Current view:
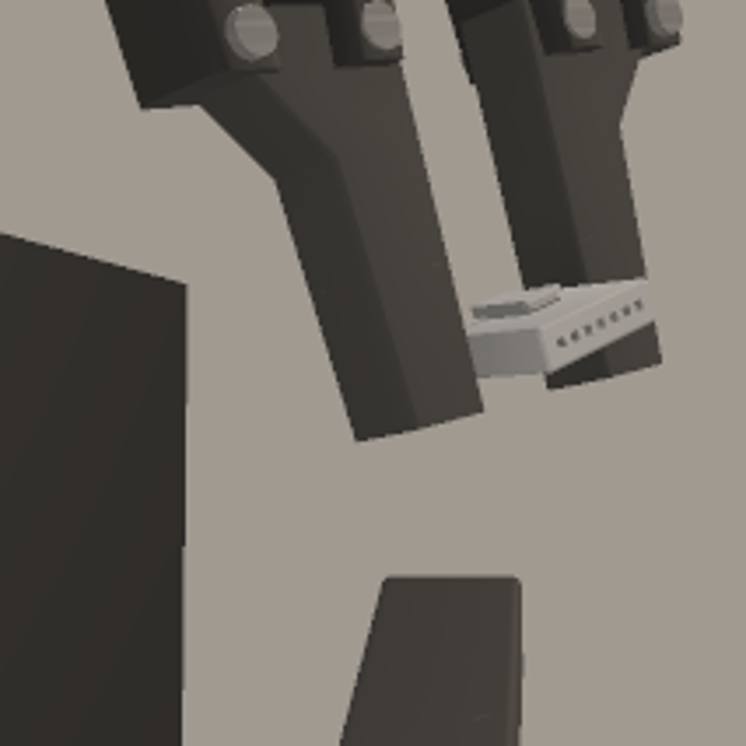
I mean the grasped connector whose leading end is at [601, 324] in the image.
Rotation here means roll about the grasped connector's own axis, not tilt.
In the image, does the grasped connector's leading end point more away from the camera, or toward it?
toward
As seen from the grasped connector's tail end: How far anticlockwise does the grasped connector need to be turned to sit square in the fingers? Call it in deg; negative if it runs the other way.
9
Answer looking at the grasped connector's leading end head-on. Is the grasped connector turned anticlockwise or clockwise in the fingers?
anticlockwise
